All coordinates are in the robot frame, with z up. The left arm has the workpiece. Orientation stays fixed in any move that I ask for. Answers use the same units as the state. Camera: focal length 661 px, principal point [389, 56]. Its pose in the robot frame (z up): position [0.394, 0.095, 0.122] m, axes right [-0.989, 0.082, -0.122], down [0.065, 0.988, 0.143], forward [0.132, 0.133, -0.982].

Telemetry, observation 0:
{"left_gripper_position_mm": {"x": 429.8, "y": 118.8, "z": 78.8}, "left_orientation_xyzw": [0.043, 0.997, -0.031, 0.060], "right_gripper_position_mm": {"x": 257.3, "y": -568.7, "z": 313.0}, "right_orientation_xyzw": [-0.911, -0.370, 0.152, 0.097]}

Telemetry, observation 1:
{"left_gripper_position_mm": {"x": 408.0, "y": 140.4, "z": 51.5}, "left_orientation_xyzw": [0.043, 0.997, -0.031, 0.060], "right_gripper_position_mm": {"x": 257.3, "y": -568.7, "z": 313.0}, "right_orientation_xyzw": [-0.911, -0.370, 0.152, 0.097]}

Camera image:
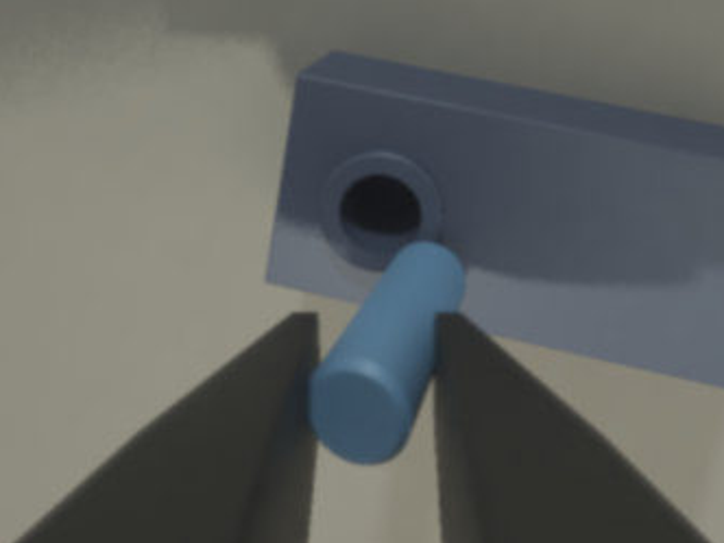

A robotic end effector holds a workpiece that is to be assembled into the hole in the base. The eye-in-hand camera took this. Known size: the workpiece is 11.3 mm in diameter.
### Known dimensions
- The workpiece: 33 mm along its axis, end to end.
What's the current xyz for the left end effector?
{"x": 408.0, "y": 140.4, "z": 51.5}

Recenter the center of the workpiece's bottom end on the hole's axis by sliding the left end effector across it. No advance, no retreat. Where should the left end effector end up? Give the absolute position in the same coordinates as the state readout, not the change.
{"x": 414.6, "y": 130.9, "z": 51.5}
